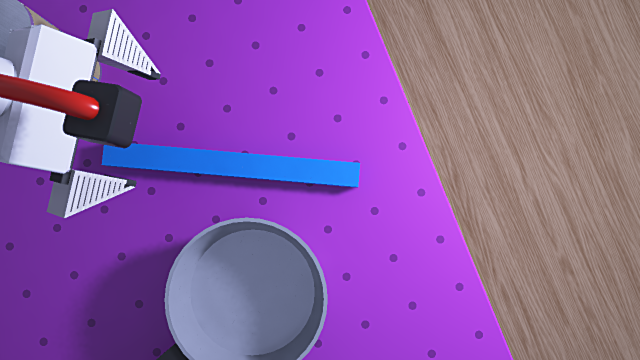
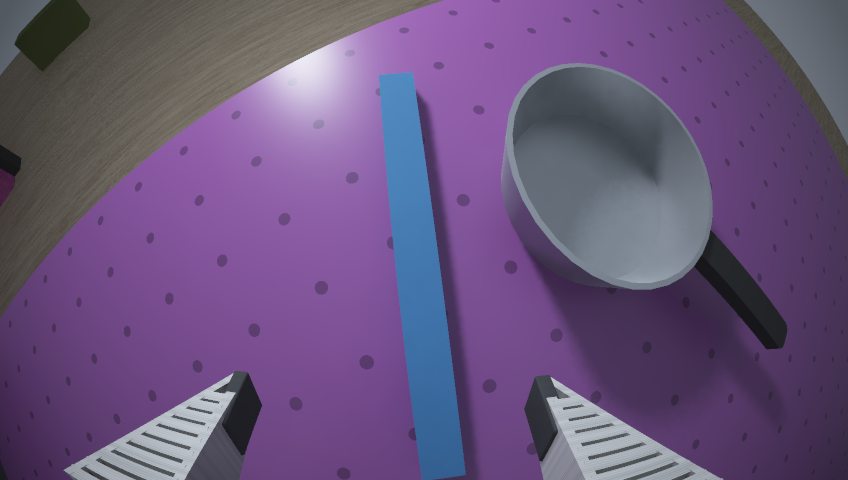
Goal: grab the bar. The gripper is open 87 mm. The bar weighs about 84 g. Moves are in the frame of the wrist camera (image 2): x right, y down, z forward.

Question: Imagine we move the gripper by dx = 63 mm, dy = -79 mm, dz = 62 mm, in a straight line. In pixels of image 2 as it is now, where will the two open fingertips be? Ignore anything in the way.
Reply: (444, 173) and (609, 181)

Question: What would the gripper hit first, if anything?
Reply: Nothing

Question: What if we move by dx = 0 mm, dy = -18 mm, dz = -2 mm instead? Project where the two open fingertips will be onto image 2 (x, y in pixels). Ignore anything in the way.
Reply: (246, 339) and (535, 343)

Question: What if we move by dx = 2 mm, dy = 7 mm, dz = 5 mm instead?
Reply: (269, 404) and (528, 406)

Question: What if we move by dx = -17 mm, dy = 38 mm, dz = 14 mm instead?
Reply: (248, 452) and (465, 465)

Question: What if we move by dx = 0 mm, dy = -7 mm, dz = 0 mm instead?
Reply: (253, 368) and (530, 372)

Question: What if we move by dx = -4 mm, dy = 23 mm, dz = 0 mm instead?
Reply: (256, 444) and (511, 451)

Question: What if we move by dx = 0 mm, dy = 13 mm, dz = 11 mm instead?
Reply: (273, 409) and (517, 412)

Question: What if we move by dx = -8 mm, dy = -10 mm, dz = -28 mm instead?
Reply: (181, 388) and (531, 406)

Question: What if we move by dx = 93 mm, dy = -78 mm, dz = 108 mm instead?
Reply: (489, 189) and (613, 195)
